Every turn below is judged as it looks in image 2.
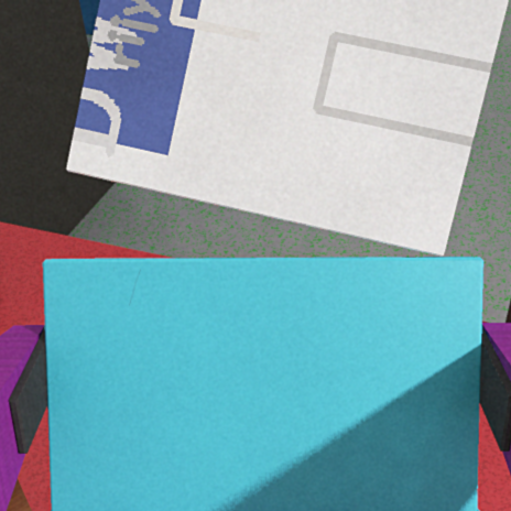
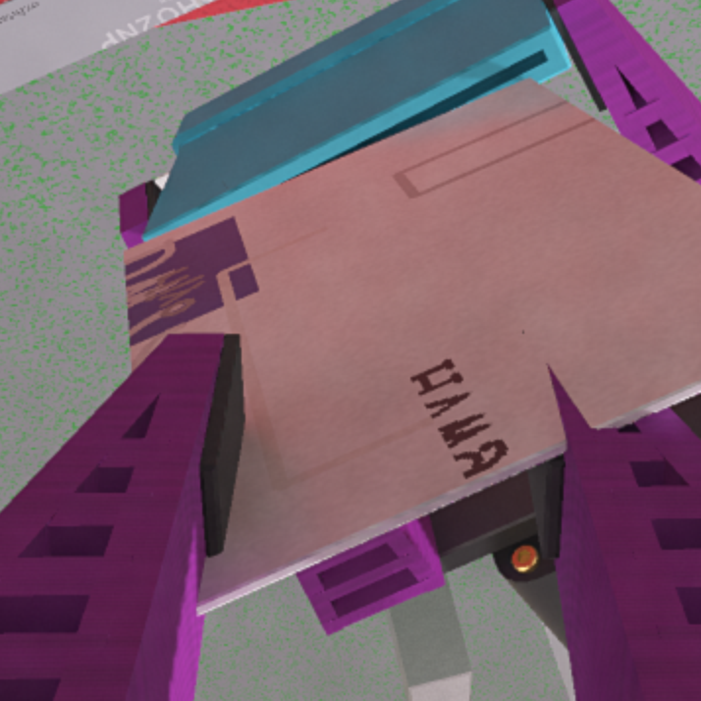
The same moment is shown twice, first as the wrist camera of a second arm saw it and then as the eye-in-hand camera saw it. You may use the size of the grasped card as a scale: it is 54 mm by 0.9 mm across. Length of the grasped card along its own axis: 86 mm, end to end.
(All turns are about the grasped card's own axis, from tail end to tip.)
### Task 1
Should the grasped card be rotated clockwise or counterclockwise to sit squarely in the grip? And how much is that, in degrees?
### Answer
clockwise, 21 degrees
